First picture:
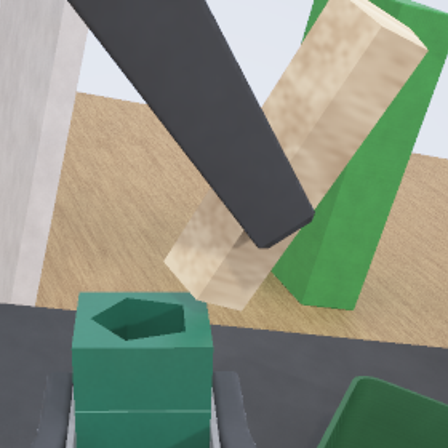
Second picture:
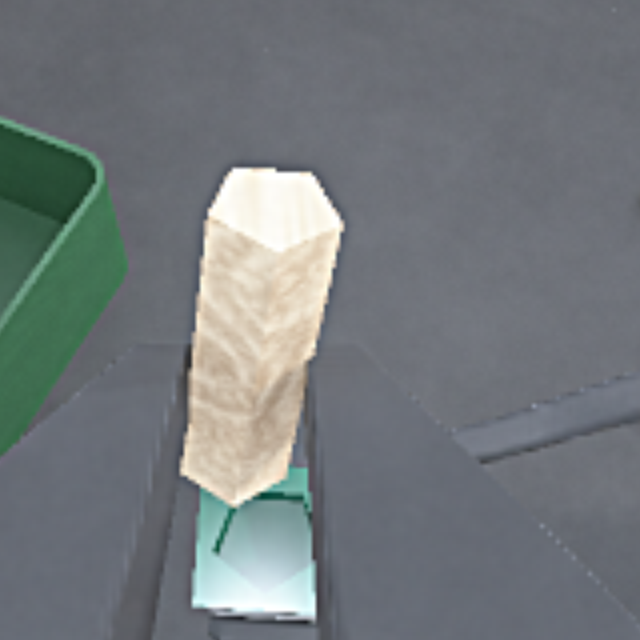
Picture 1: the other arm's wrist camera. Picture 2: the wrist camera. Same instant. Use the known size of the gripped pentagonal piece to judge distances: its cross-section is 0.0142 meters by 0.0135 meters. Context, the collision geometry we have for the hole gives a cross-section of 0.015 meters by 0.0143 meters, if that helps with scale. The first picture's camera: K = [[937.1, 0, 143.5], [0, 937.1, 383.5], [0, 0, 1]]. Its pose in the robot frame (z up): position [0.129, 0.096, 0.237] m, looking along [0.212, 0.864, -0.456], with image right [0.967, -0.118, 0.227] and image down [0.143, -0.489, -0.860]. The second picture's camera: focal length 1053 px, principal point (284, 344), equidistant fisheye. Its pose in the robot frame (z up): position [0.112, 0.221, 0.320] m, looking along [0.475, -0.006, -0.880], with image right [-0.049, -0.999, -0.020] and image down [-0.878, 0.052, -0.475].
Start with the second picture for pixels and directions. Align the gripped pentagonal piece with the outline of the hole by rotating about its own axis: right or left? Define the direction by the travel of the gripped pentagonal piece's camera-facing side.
Left

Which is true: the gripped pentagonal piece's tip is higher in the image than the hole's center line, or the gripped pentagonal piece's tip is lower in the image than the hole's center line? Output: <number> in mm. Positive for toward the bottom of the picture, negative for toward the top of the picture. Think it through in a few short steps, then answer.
Leading end at (232, 461), hole at (267, 537)
Gap along the axis ≈ 3.8 mm
Pushed straight in, it lands at (234, 465)
Its miss has a component of 72.1 px toward the top of the picture
Scale that way ≈ 7.14 px/mm
Offset = 72.1 / 7.14 = 10.1 mm
=> -10.1

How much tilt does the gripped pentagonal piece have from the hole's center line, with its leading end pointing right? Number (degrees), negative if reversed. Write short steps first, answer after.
Leading end at (232, 461)
30 mm back along its center line: (258, 305)
If it were straight, that would be at (217, 420)
The difference has a component of 37.5 px right
At about 8.96 px/mm, that's 37.5 / 8.96 = 4.2 mm
Its rear end leans asin(4.2 / 30) = 8° that way, so its leading end points left
=> -8

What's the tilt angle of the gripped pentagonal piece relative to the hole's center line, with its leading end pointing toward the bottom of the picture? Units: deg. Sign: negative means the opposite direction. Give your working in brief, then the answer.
Leading end at (232, 461)
30 mm back along its center line: (258, 305)
If it were straight, that would be at (217, 420)
The difference has a component of 124.0 px toward the top of the picture
At about 8.71 px/mm, that's 124.0 / 8.71 = 14.2 mm
Its rear end leans asin(14.2 / 30) = 28° that way, so its leading end points toward the bottom of the picture
=> 28

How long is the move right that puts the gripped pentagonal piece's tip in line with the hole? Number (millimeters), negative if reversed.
4.7

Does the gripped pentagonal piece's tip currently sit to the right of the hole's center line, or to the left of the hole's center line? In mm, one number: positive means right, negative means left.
-4.7
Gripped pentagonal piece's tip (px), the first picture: (205, 280)
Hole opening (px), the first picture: (142, 318)
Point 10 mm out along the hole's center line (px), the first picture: (141, 256)
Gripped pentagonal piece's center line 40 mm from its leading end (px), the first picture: (360, 50)
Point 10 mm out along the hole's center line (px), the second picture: (266, 532)
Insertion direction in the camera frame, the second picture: [0.01, 0.26, 0.97]
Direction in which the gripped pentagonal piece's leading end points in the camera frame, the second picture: [-0.13, 0.68, 0.72]
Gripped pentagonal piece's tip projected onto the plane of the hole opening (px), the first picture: (204, 303)

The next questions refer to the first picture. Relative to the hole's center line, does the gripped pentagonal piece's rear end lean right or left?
Right

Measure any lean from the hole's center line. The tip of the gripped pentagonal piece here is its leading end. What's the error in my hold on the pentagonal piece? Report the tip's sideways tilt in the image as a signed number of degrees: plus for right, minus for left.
-29°
